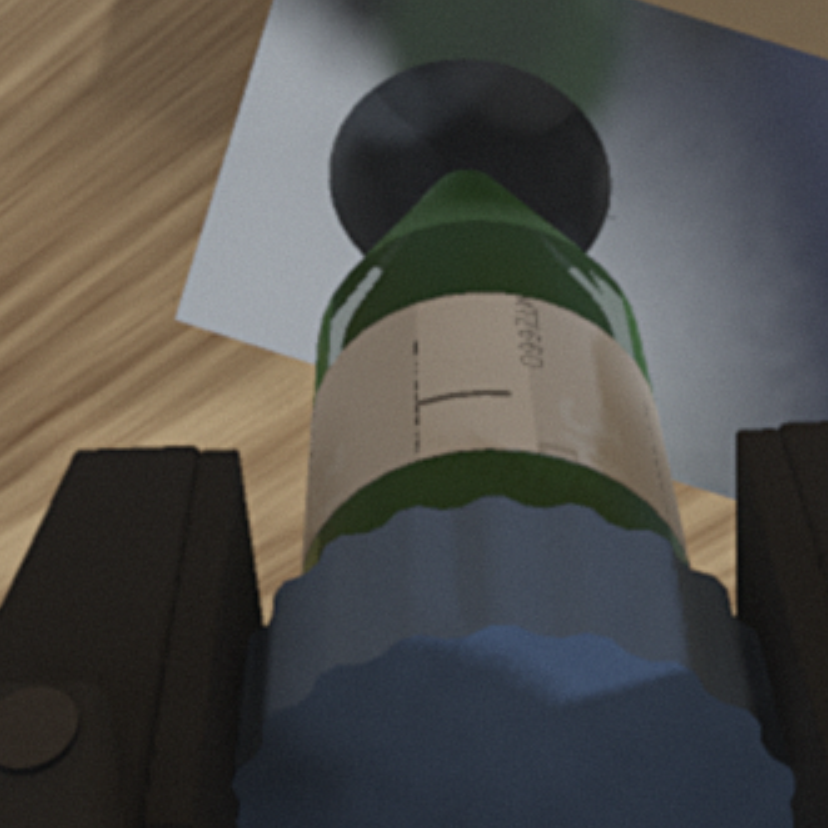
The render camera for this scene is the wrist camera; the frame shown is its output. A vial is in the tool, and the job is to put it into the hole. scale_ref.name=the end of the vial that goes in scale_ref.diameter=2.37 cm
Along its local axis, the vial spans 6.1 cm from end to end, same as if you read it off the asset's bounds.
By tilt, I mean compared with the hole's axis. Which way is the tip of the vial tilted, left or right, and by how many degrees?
Left, 5 degrees
